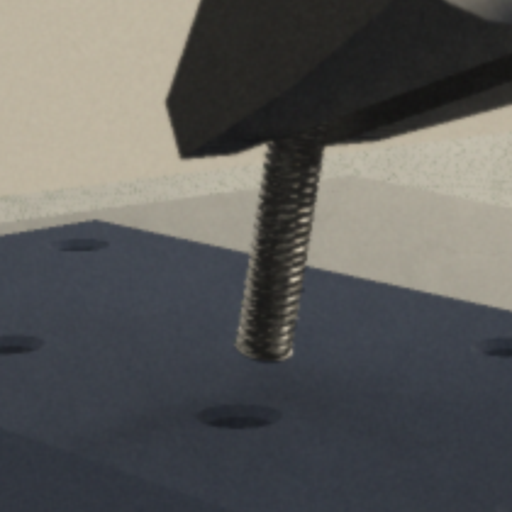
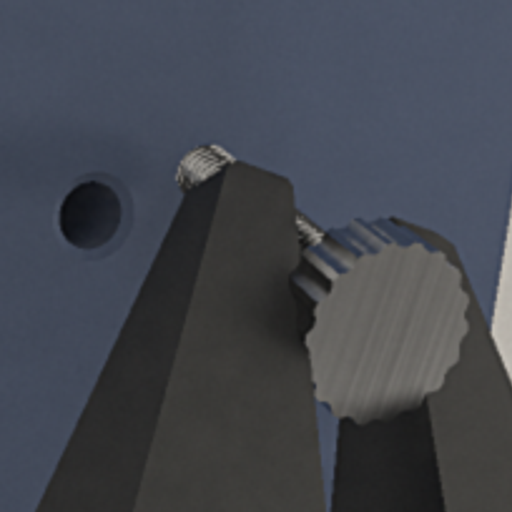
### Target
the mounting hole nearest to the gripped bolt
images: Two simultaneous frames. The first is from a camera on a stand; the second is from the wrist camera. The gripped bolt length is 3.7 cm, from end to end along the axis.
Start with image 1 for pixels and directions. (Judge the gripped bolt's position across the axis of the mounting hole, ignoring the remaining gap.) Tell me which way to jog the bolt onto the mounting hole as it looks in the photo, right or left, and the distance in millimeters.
Left, 2.5 millimeters

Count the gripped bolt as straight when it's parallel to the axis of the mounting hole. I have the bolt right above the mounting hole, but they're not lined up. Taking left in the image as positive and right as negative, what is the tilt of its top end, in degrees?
-9°

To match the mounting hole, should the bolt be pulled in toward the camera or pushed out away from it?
Pulled in

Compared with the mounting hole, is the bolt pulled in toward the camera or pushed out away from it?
Pushed out

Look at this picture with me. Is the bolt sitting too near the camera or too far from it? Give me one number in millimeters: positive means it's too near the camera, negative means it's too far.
-10.5 mm

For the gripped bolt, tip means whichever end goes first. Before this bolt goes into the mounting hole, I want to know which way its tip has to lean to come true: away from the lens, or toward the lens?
Toward the lens

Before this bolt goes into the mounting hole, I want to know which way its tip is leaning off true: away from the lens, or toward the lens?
Away from the lens

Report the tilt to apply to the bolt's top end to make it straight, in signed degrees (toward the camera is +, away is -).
-11°
